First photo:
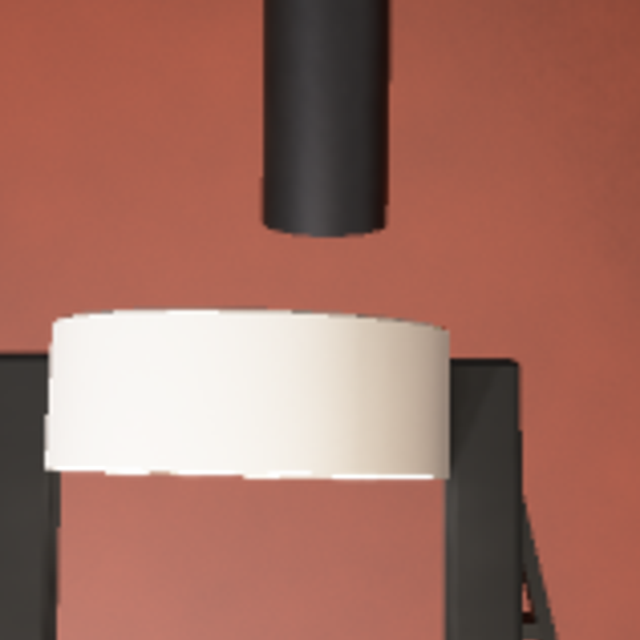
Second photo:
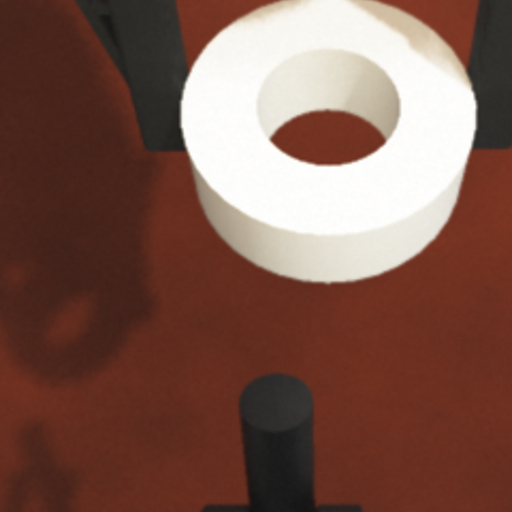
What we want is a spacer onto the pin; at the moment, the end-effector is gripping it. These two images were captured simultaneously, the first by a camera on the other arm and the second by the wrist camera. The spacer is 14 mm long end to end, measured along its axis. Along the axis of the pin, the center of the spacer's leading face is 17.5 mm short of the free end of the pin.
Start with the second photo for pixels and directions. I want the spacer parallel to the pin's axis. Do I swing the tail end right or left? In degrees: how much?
0 degrees
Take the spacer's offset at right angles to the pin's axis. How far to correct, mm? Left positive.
8 mm
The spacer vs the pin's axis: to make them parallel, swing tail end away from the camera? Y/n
yes
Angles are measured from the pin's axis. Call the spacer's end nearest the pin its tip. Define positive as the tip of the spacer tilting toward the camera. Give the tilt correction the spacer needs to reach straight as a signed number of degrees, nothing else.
22
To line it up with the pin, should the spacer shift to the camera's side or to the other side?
the camera's side
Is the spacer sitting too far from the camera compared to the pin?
Yes
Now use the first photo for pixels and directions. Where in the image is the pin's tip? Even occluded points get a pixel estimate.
(324, 222)
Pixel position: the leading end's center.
(252, 328)
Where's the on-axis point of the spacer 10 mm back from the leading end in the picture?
(249, 432)
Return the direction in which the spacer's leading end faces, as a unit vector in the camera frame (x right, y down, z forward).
[0.02, -0.97, 0.23]
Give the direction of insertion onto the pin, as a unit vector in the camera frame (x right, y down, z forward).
[0.01, -0.99, -0.15]
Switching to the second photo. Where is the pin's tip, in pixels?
(276, 401)
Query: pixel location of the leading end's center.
(327, 163)
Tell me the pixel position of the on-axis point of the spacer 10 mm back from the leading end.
(328, 122)
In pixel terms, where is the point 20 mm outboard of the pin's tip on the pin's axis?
(269, 291)
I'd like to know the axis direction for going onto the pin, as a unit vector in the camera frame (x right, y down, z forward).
[0.01, 0.77, 0.64]
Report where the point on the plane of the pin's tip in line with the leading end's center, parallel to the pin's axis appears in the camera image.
(327, 254)
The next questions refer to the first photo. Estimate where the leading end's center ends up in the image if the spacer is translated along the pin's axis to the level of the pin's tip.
(252, 151)
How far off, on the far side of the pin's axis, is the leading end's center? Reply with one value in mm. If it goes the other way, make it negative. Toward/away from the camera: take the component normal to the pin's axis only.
+30
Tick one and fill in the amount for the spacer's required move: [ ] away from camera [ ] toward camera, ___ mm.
Toward camera, 30 mm
